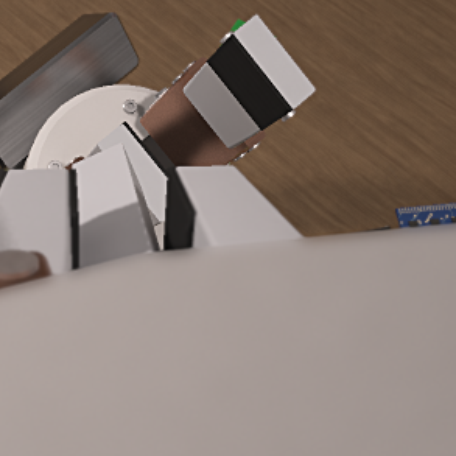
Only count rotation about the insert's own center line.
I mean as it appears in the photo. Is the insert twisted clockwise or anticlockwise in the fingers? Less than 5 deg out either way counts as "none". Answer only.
Anticlockwise
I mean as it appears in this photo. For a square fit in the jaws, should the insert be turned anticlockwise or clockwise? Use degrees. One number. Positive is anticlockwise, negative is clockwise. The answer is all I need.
-24
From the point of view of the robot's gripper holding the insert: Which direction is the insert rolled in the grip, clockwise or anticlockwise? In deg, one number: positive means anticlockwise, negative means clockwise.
24
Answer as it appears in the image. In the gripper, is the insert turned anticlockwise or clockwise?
Anticlockwise
